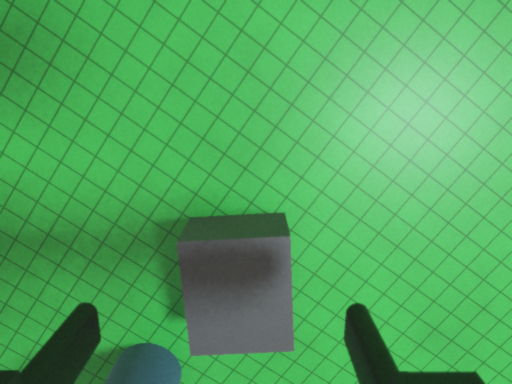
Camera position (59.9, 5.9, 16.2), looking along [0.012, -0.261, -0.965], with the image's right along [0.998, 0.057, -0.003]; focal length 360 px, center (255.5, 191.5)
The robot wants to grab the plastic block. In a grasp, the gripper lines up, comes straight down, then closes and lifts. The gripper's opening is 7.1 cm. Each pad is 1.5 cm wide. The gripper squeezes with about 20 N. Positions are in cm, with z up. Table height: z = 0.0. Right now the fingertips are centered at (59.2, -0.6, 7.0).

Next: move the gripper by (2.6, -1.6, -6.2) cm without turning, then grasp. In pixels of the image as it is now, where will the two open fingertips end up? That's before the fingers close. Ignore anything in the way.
(212, 274) and (362, 274)

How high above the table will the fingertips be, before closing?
0.8 cm

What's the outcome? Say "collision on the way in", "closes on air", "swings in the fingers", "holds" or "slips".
collision on the way in

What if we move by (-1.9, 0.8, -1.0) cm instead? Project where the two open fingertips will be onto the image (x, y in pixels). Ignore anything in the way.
(50, 279) and (278, 280)

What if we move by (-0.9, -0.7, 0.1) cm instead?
(70, 342) and (310, 343)

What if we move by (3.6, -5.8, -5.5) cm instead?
(230, 360) and (377, 361)

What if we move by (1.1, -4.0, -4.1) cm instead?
(171, 346) and (335, 347)

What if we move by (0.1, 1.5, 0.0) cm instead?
(100, 276) and (352, 276)
